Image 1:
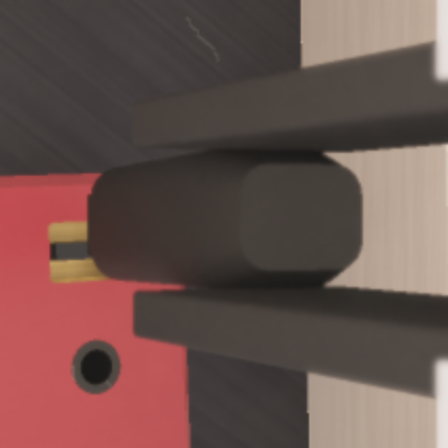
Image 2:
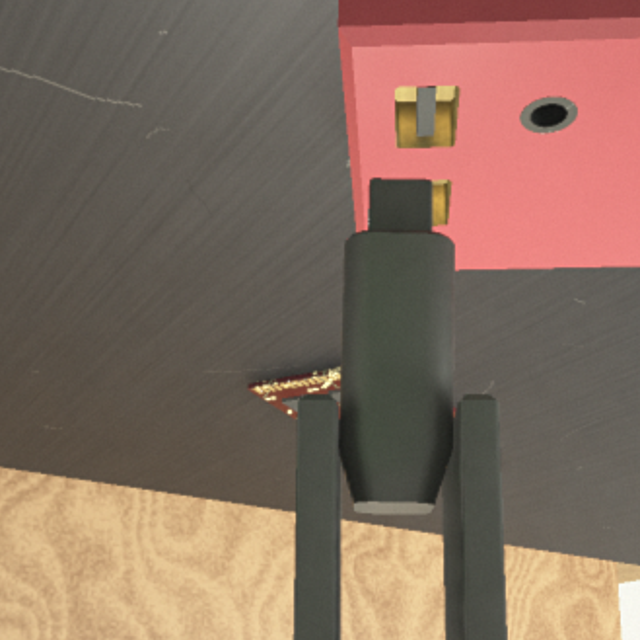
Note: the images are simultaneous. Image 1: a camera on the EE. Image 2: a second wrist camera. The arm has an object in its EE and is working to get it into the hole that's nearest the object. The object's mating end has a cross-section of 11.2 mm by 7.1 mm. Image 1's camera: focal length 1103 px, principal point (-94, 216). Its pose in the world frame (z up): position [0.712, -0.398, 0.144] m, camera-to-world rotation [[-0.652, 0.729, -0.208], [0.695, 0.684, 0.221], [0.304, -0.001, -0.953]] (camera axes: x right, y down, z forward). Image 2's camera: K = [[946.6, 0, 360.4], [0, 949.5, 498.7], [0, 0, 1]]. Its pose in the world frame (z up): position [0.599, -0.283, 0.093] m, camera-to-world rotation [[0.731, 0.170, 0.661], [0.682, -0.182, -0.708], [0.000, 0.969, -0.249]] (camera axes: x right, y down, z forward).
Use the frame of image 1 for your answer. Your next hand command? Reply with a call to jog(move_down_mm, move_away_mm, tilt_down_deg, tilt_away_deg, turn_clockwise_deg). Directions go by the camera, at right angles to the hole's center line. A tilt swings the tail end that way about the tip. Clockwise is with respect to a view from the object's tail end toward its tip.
jog(3.3, 0.5, 1, 7, -2)
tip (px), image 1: (132, 224)
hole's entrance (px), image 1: (92, 251)
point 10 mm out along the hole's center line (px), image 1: (132, 253)
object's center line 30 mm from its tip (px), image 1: (263, 218)
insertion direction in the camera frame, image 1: [-0.30, 0.00, 0.95]
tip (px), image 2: (399, 199)
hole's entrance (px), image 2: (426, 118)
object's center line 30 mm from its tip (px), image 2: (394, 452)
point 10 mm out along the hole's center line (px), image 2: (427, 193)
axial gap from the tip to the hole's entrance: 10.7 mm
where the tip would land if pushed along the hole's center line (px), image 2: (398, 120)
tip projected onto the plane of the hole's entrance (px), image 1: (89, 224)
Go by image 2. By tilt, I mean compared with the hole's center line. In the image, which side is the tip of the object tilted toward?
Right
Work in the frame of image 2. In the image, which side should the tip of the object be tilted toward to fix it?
Left
